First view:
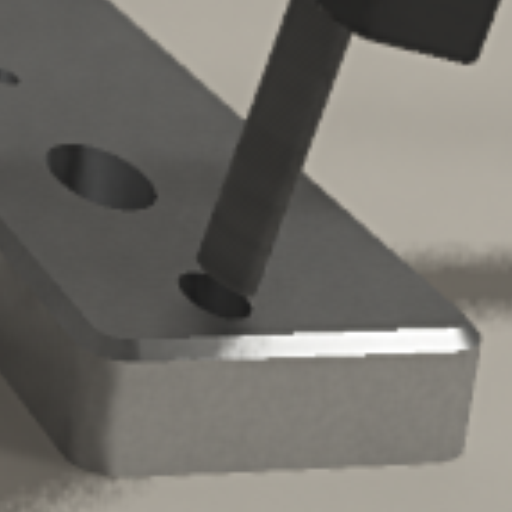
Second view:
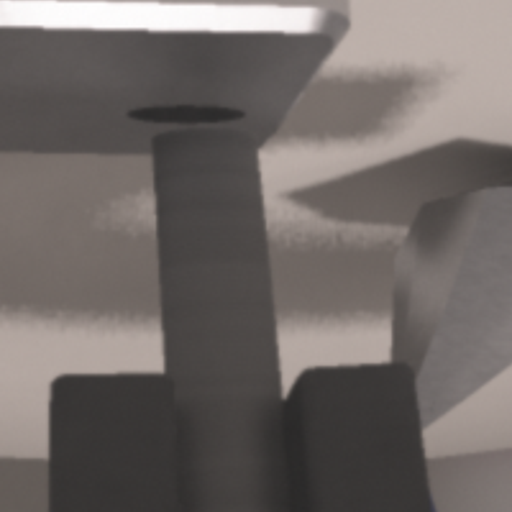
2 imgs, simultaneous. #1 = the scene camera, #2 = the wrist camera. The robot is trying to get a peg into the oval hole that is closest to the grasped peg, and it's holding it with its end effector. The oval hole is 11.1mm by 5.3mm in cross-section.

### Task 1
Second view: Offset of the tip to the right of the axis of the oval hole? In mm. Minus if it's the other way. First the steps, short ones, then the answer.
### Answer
Tip at [204, 138], oval hole at [186, 114]
Gap along the axis ≈ 2.3 mm
Pushed straight in, it lands at [203, 114]
Its miss has a component of 16.8 px right
Scale that way ≈ 10.95 px/mm
Offset = 16.8 / 10.95 = 1.5 mm
So: 1.5
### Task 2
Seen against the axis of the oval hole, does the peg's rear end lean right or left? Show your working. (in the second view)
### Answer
Tip at [204, 138]
30 mm back along its center line: [228, 457]
If it were straight, that would be at [212, 471]
The difference has a component of 15.2 px right
At about 12.18 px/mm, that's 15.2 / 12.18 = 1.2 mm
Its rear end leans asin(1.2 / 30) = 2° that way, so its tip points left
So: right
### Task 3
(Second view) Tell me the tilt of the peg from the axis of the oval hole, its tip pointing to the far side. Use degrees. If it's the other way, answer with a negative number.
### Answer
14
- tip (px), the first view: [225, 276]
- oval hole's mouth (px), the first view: [214, 295]
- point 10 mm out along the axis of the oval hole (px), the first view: [228, 184]
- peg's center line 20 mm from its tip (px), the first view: [306, 54]
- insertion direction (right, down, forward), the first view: [-0.07, 0.90, 0.42]
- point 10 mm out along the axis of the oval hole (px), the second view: [189, 221]
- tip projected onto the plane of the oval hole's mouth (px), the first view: [222, 301]
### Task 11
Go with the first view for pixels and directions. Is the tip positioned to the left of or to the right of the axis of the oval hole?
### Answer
right
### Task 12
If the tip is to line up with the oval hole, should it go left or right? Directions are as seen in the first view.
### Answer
left
